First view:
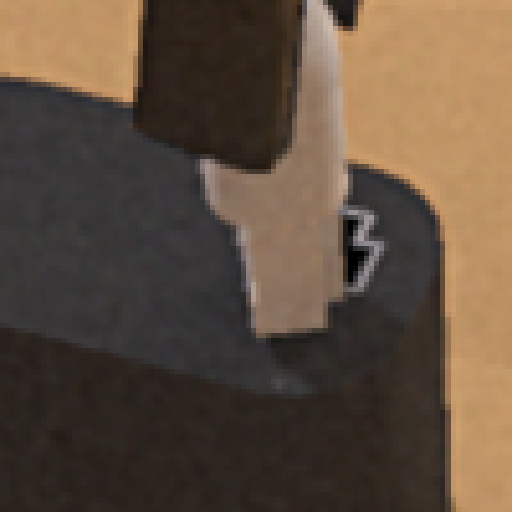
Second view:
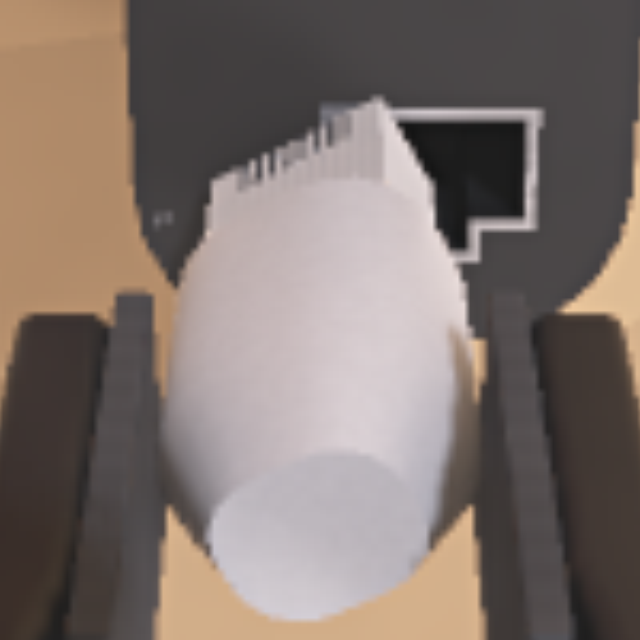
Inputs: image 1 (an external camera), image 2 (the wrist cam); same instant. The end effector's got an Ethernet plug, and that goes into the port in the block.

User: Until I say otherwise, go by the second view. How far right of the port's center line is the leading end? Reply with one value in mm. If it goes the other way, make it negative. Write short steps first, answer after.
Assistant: Leading end at (321, 181), port at (429, 169)
Gap along the axis ≈ 1.7 mm
Pushed straight in, it lands at (321, 170)
Its miss has a component of 107.4 px left
Scale that way ≈ 16.12 px/mm
Offset = 107.4 / 16.12 = 6.7 mm
Answer: -6.7
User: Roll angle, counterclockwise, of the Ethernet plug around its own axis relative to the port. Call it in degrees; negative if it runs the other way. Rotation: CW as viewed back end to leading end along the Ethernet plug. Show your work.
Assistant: Across its leading end, its midline runs from (239, 222) to (405, 139)
Matched to the port, that would run from (227, 181) to (416, 181)
So it's rolled about 29° counterclockwise
Answer: +29
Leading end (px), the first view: (282, 288)
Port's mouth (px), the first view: (308, 252)
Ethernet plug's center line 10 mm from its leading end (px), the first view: (277, 214)
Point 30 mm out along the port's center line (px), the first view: (296, 23)
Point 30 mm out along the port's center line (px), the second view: (460, 429)
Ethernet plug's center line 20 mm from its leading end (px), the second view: (320, 341)
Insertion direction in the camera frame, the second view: [0.00, -0.52, 0.86]
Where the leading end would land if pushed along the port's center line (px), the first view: (283, 300)
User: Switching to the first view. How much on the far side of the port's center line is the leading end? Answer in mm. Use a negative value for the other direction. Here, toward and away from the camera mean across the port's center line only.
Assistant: -6.2
